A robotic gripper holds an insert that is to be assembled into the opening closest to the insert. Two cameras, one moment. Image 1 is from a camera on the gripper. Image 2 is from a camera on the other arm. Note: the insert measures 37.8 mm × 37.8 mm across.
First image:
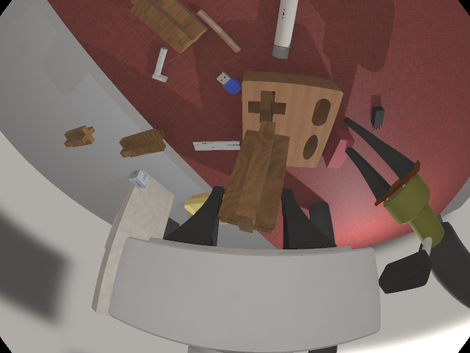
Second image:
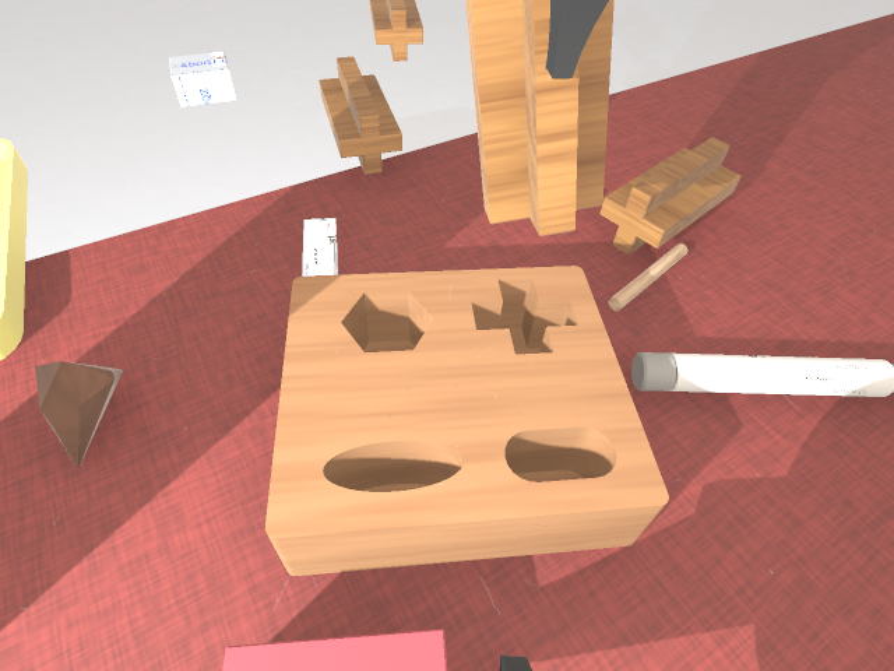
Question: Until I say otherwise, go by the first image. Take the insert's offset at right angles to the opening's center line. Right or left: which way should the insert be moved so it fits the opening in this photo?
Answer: right
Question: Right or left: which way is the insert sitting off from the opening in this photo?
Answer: left
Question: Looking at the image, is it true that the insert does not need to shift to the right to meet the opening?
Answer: No
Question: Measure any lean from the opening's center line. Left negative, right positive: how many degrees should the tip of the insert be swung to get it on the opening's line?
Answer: -12°
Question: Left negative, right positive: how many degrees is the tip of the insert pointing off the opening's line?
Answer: 12°
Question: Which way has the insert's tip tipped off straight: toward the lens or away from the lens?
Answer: Toward the lens, by 7°.
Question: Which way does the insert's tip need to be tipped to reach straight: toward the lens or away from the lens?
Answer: Away from the lens, by 7°.
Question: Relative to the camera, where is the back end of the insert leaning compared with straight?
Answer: Away from the camera
